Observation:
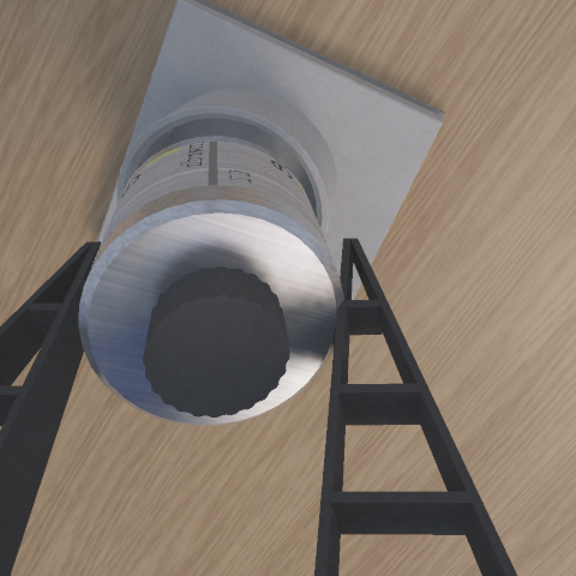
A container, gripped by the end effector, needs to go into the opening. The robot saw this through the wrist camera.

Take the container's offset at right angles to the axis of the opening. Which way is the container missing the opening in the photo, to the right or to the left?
It's missing it to the right.
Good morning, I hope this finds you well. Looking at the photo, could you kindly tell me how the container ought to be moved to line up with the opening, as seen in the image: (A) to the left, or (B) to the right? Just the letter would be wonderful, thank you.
A
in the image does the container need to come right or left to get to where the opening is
left
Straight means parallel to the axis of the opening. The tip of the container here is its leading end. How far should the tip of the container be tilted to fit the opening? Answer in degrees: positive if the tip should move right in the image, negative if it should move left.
+16°
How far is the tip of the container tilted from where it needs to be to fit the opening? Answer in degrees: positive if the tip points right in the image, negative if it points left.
-16°
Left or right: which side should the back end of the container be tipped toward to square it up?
Left
